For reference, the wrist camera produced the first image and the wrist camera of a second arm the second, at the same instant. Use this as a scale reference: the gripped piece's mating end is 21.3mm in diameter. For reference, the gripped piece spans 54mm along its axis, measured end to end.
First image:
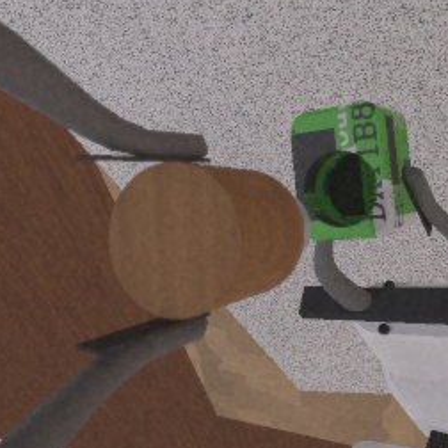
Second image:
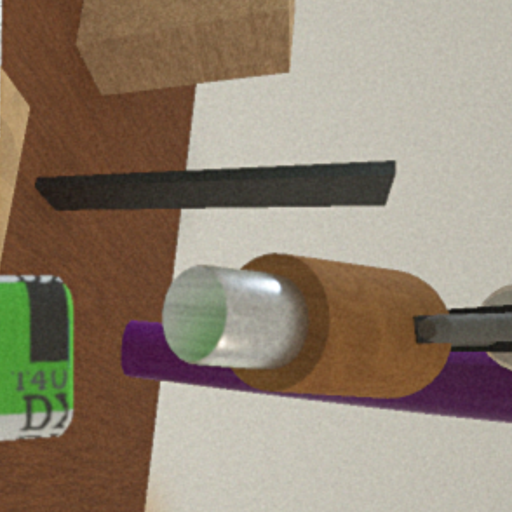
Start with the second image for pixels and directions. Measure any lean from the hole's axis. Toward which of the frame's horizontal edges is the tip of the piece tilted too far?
Toward the top edge
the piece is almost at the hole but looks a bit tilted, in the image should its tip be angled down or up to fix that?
its tip should be angled down.
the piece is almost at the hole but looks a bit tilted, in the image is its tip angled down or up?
its tip is angled up.
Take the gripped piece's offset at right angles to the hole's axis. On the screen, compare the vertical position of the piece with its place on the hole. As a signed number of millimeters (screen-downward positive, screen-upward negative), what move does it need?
+6.9 mm
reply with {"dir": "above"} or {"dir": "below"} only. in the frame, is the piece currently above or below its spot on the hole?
{"dir": "above"}
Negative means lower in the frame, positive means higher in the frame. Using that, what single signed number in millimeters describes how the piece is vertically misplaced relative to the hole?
+6.9 mm
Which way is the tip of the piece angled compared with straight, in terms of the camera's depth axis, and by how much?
Toward the camera, 2.5°
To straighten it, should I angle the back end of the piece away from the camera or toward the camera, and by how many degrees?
Toward the camera, 2.5 degrees
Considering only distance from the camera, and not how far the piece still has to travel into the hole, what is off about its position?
It is too close to the camera
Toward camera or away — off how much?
10.2 mm toward the camera.
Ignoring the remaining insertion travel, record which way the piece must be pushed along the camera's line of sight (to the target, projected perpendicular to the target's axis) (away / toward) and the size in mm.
Away, 10.2 mm
